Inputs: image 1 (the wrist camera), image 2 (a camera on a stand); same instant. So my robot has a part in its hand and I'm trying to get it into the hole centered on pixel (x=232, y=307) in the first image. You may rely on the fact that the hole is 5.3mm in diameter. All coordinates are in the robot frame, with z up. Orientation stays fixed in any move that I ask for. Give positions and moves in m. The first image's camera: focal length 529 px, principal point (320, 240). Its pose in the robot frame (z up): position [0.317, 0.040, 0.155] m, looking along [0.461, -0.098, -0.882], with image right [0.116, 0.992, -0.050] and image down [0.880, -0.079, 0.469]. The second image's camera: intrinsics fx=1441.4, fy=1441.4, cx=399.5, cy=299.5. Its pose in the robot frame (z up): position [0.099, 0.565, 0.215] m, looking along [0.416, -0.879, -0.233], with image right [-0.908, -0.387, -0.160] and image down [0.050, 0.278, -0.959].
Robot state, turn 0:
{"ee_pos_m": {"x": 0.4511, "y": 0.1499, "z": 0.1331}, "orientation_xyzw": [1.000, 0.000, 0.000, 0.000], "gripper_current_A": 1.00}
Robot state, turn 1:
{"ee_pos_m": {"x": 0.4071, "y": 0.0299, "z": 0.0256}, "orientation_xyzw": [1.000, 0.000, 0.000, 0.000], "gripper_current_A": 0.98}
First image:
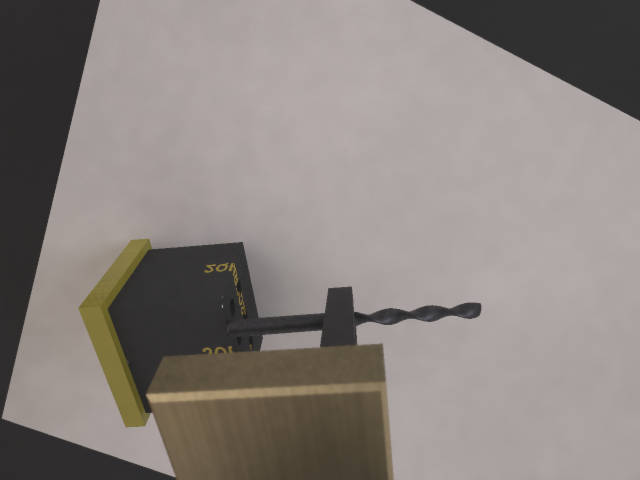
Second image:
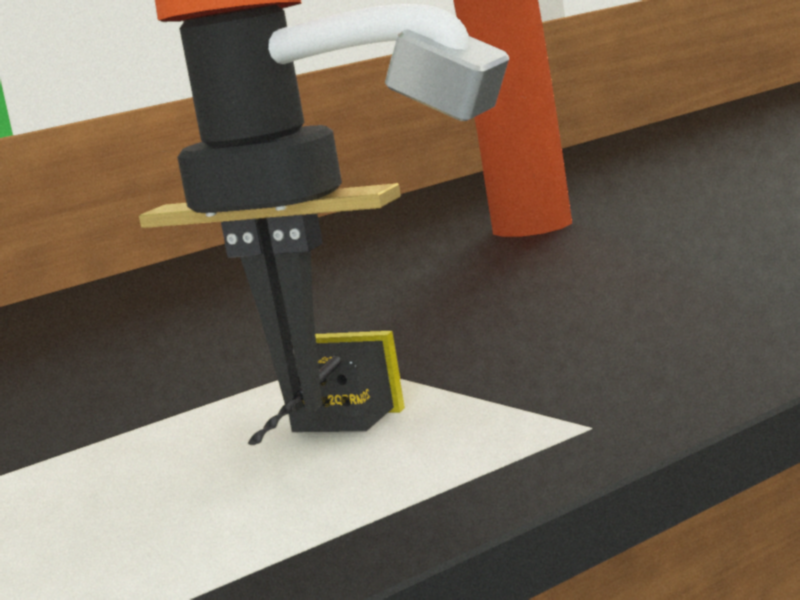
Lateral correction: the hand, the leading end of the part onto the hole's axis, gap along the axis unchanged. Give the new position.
{"x": 0.4069, "y": 0.0299, "z": 0.0157}

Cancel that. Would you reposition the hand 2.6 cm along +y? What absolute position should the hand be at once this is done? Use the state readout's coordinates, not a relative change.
{"x": 0.4071, "y": 0.0559, "z": 0.0256}

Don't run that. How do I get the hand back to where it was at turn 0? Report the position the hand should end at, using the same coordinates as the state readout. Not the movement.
{"x": 0.4511, "y": 0.1499, "z": 0.1331}
